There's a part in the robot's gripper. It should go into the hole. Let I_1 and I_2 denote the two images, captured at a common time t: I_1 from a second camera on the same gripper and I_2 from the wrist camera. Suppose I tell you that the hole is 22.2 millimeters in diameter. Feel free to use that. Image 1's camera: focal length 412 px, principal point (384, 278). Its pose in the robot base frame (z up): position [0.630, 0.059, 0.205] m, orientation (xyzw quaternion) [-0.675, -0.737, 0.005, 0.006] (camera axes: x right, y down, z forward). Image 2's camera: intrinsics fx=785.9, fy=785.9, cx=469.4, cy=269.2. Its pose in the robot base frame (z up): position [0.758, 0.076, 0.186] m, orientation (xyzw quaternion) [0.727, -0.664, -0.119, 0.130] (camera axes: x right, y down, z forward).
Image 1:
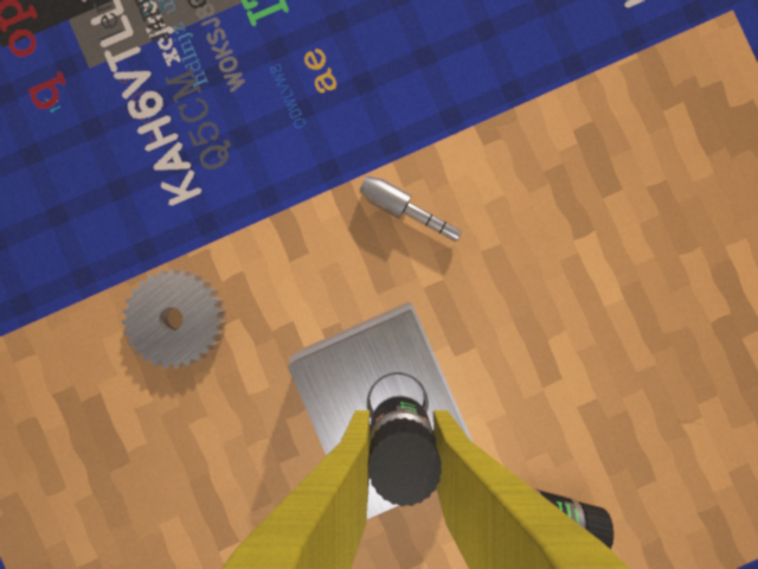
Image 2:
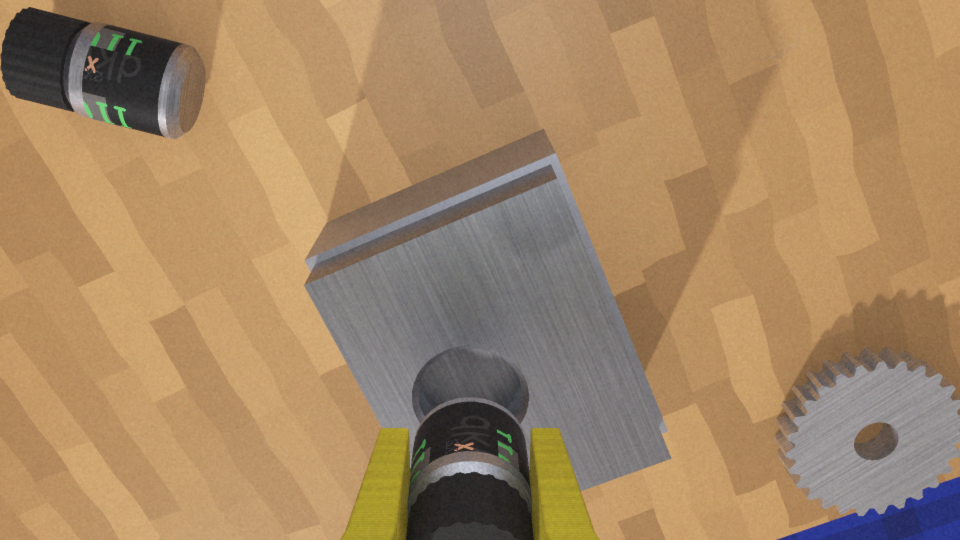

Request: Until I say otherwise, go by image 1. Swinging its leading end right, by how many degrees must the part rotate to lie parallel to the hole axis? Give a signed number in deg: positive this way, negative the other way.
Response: 0.0
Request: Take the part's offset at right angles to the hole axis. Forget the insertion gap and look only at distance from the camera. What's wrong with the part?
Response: Too far from the camera.
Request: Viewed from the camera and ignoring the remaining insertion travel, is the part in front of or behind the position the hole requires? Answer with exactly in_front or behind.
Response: behind
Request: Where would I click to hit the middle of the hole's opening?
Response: (397, 403)
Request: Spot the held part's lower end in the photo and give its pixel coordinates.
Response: (399, 423)
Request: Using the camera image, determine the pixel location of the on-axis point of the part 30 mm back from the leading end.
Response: (403, 459)
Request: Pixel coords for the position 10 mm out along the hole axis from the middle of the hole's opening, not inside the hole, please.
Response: (398, 411)
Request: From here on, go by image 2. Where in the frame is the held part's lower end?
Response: (469, 440)
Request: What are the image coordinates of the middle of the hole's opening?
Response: (470, 398)
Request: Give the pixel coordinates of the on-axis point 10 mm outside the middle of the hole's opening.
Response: (470, 423)
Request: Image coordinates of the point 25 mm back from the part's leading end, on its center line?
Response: (469, 527)
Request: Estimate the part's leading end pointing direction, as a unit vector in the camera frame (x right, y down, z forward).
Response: [0.00, -0.35, 0.94]
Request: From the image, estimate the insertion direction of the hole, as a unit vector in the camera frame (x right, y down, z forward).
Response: [0.00, -0.35, 0.94]
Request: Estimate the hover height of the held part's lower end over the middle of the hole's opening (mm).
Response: 18.7 mm
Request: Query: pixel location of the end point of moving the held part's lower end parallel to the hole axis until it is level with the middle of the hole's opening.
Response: (469, 391)
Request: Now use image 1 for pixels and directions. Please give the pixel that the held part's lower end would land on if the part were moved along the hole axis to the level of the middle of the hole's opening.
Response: (397, 407)
